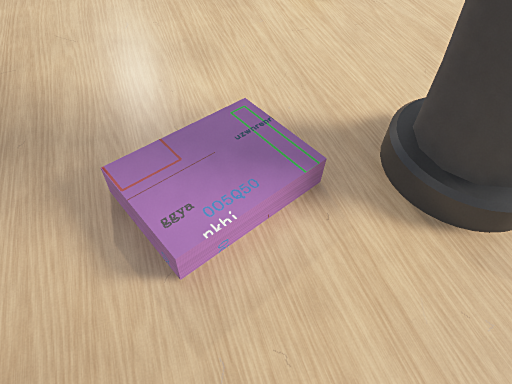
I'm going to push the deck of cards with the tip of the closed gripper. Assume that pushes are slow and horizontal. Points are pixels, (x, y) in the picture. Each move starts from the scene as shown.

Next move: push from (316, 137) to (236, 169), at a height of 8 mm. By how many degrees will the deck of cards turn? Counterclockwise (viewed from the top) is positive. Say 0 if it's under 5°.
0

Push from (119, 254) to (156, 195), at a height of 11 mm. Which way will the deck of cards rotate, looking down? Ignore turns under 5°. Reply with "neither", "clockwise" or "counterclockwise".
clockwise

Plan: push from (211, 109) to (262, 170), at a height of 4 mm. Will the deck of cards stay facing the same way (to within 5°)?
No.

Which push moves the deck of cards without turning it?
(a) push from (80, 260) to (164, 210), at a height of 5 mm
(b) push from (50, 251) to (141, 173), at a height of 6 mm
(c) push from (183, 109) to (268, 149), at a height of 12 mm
(a)

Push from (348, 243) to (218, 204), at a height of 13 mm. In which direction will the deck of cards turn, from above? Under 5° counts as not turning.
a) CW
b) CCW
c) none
a

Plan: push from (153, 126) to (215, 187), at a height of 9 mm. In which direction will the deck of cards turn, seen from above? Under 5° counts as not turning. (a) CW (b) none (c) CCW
c

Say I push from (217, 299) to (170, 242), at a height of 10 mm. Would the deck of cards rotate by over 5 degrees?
Yes

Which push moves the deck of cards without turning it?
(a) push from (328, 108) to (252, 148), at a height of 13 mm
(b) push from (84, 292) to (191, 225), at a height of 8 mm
(a)

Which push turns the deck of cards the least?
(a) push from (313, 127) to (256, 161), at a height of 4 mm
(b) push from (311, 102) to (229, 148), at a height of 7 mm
(a)
